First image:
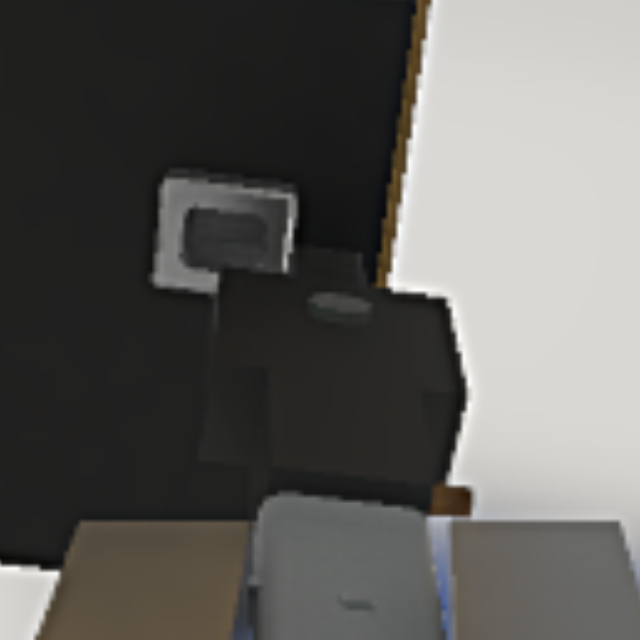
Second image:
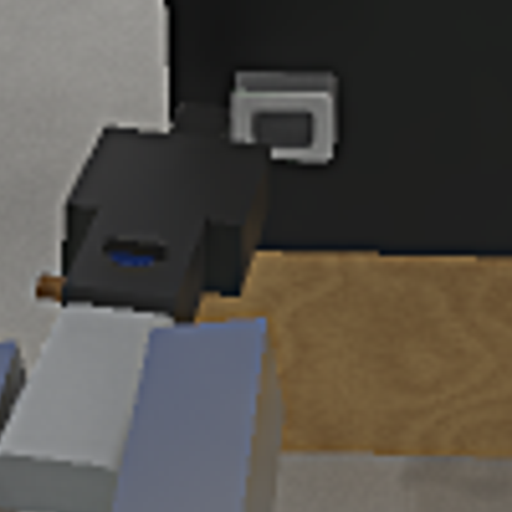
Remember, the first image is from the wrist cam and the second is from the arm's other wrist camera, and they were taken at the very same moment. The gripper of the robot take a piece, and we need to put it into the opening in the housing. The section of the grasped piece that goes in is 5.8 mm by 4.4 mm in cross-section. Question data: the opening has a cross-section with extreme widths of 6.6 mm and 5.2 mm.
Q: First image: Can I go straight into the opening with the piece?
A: No. Tilt the piece's tail end 6° left and 9° towards the camera, pivoting on its tip. Roll it 2° counterclockwise, as seen from its tail end. Shift the piece 8.2 mm left. Then slide it straight in.
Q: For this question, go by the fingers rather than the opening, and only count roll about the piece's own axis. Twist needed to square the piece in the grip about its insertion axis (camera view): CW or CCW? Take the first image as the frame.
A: CCW
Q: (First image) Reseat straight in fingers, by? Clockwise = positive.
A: -11°
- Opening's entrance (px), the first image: (223, 242)
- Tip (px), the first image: (322, 271)
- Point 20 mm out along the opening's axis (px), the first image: (197, 321)
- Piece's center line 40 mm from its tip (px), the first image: (345, 587)
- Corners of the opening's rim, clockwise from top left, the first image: (185, 205), (268, 216), (260, 278), (178, 267)
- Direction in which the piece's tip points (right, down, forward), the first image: [-0.07, -0.42, 0.90]
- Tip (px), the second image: (206, 122)
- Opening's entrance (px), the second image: (283, 128)
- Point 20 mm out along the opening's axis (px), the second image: (264, 269)
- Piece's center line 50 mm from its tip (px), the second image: (65, 458)
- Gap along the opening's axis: 0.7 mm
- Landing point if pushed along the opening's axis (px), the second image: (206, 118)
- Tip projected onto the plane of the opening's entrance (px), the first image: (322, 269)
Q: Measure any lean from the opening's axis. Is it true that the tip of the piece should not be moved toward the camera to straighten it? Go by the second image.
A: No
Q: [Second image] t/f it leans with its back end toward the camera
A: true
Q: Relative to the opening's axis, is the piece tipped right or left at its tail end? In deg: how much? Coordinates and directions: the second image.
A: Left, 6°
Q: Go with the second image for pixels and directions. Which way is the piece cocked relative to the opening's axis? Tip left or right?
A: Right
